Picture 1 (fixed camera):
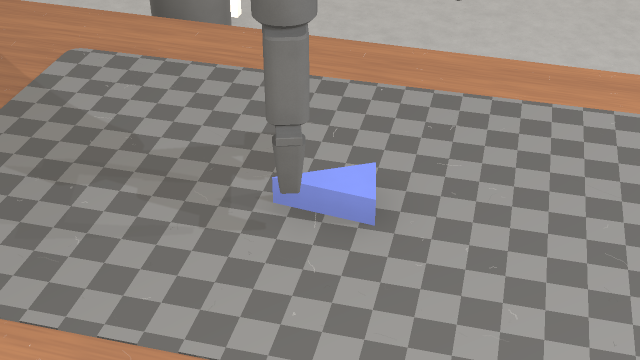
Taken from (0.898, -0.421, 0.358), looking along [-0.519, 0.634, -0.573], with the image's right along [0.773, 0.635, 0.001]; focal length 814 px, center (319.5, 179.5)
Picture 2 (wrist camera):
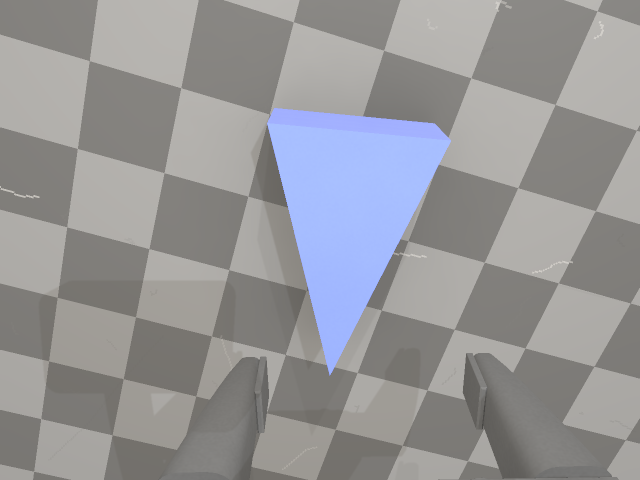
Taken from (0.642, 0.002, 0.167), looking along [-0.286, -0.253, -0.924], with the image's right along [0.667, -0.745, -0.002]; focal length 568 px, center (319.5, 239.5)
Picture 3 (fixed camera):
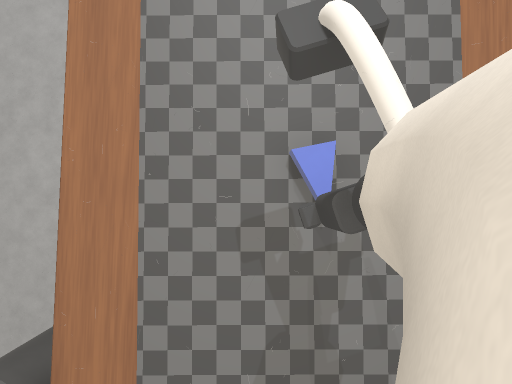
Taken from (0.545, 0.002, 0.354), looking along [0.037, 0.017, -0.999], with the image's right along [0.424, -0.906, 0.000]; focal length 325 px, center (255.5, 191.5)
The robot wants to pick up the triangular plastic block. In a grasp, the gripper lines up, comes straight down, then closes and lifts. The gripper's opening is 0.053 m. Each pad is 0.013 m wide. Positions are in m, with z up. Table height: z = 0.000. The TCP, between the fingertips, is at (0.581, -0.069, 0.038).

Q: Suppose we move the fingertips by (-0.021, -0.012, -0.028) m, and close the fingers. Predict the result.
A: The fingers miss it, and close on air.

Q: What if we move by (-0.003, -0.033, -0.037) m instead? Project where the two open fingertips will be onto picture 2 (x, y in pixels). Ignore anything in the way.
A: (343, 369) and (496, 366)

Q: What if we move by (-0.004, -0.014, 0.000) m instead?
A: (298, 412) and (488, 409)
